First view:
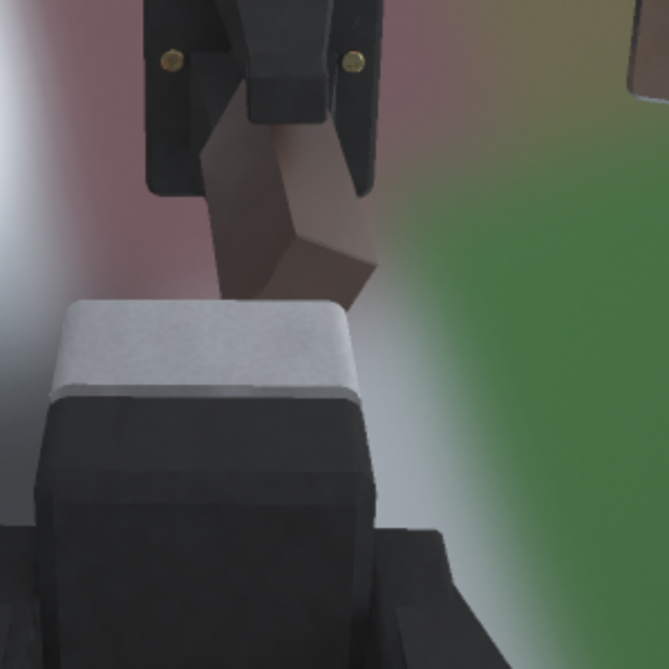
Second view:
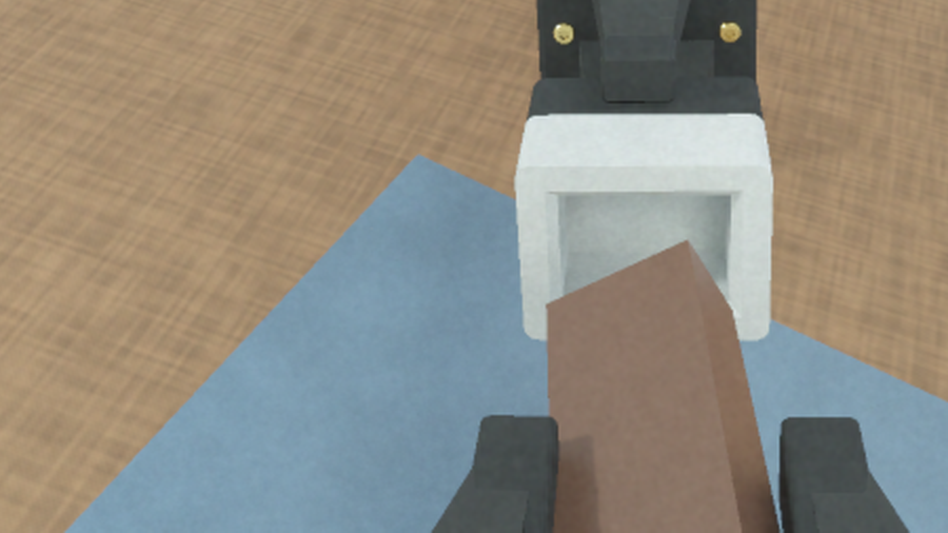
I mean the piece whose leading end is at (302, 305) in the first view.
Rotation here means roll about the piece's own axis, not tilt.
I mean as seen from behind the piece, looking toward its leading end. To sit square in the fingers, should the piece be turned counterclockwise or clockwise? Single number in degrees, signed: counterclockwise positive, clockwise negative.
-26
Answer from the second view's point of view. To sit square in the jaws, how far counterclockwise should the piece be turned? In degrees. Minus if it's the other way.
-26
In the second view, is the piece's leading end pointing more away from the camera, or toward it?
Away
